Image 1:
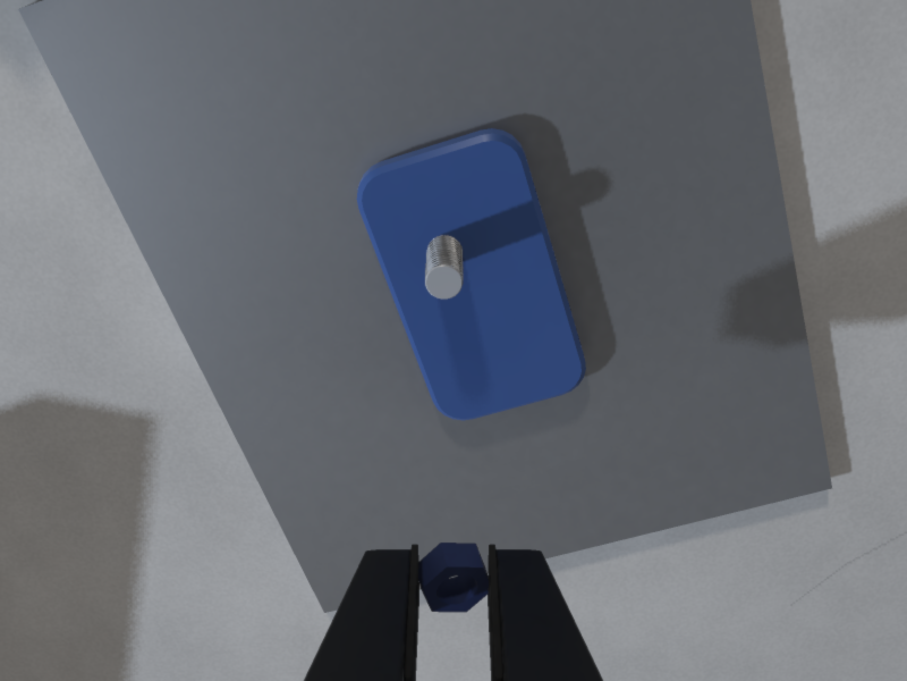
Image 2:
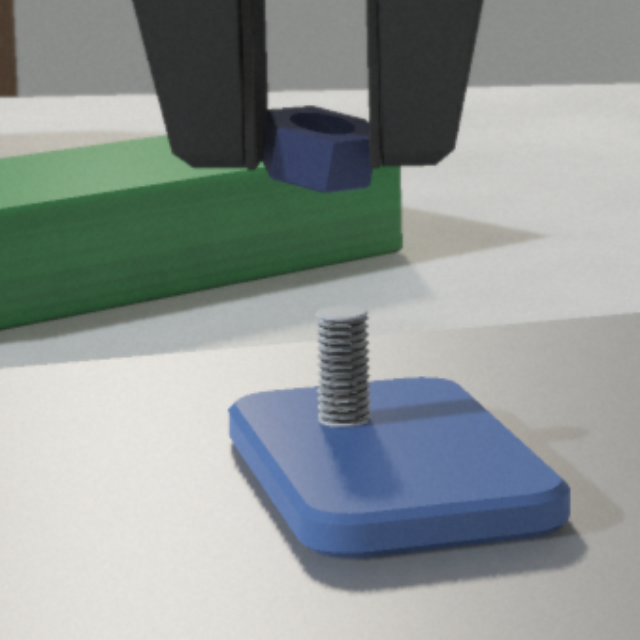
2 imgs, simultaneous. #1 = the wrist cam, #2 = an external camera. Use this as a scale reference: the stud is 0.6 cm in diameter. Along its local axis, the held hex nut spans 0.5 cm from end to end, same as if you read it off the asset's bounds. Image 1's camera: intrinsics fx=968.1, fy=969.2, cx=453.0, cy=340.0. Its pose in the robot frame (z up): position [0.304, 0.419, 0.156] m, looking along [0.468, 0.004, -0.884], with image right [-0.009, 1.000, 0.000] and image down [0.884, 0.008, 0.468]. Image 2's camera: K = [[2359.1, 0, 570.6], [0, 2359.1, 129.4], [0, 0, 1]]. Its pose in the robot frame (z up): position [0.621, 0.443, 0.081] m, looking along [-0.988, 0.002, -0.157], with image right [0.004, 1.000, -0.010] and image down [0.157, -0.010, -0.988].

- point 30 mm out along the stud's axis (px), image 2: (335, 43)
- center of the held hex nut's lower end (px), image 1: (450, 564)
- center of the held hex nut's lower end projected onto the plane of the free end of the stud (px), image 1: (450, 477)
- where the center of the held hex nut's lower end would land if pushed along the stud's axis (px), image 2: (320, 400)
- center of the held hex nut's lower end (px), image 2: (314, 174)
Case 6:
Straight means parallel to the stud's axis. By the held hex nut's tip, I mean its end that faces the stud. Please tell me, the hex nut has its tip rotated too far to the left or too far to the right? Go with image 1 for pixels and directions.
Too far to the left.
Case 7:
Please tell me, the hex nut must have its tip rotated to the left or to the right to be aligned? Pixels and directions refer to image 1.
To the right.
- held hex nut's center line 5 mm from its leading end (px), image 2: (322, 124)
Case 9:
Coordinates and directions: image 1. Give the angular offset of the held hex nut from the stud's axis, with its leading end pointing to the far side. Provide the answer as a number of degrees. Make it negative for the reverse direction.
-7
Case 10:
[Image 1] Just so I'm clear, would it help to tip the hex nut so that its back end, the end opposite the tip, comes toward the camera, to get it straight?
Yes
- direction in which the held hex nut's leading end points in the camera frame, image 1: [-0.20, -0.56, 0.80]
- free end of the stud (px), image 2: (342, 311)
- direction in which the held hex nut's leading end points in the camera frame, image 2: [-0.19, 0.94, 0.27]
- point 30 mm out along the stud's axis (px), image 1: (441, 381)
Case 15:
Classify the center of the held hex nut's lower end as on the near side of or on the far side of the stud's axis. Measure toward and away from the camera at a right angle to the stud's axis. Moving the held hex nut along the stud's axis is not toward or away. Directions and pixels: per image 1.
far side
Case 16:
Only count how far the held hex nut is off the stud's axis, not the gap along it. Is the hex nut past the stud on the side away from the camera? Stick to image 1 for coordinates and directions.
Yes
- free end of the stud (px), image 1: (443, 282)
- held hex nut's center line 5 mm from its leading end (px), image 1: (457, 589)
